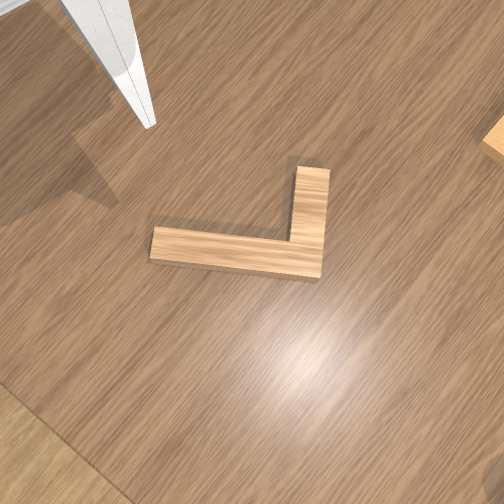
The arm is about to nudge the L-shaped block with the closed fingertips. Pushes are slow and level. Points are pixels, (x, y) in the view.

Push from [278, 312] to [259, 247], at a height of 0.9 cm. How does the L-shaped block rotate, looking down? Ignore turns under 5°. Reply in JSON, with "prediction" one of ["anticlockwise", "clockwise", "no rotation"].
{"prediction": "no rotation"}
